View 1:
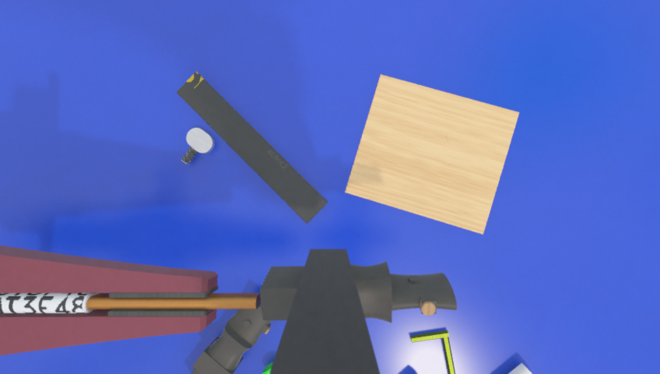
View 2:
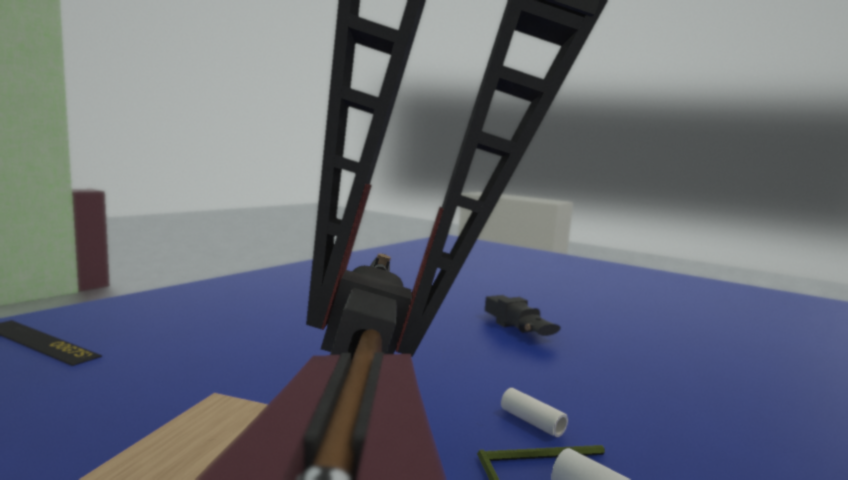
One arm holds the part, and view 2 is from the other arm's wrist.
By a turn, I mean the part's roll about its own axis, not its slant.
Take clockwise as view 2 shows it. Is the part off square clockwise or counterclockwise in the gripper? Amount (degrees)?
clockwise, 0.1 degrees
